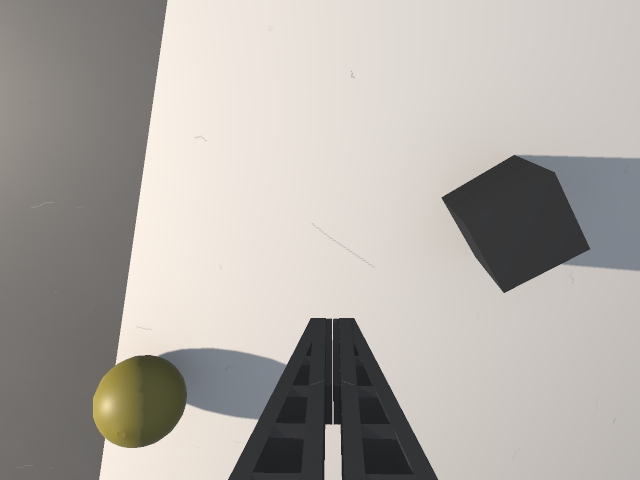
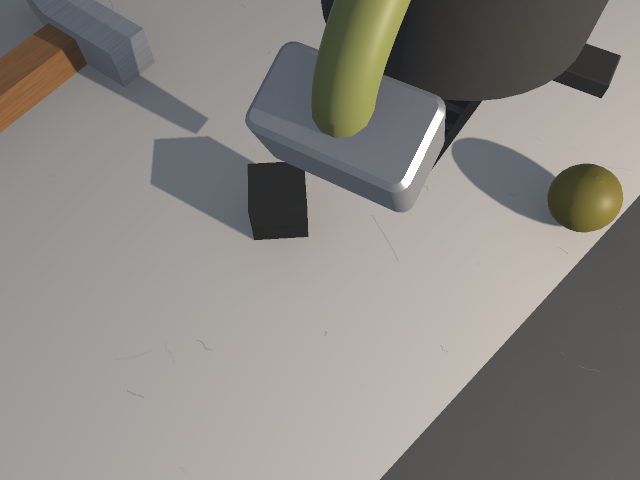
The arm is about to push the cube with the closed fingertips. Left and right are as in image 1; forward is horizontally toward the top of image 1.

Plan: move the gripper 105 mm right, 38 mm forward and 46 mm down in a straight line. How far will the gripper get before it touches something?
About 79 mm
